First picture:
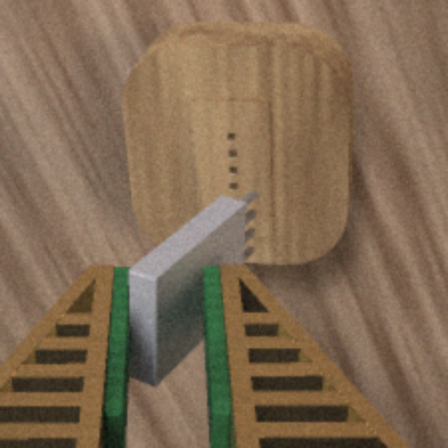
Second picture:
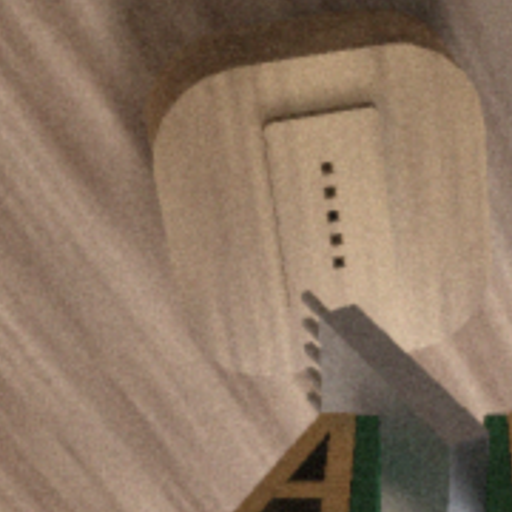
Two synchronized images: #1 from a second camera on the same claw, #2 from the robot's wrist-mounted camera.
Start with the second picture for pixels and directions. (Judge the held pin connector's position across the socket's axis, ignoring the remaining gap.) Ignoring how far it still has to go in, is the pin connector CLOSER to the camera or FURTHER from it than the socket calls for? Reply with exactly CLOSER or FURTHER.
FURTHER
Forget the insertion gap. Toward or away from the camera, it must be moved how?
Toward the camera
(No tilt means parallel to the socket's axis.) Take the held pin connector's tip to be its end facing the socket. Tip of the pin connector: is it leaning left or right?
Left.
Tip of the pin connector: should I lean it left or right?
Right.
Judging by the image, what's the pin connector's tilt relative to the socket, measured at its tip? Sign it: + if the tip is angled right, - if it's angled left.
-17.9°
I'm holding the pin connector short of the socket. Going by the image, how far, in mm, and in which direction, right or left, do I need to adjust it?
7.9 mm, right
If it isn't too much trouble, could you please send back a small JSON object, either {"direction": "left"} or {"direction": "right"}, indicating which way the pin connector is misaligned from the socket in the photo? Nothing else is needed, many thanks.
{"direction": "left"}
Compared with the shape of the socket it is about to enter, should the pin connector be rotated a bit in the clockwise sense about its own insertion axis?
No
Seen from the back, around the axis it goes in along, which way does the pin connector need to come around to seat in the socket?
Counterclockwise
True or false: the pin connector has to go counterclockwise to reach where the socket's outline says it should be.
True.
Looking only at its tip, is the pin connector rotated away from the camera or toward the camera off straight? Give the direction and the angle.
Toward the camera, 6.3°
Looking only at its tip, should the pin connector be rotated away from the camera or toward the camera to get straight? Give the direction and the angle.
Away from the camera, 6.3°
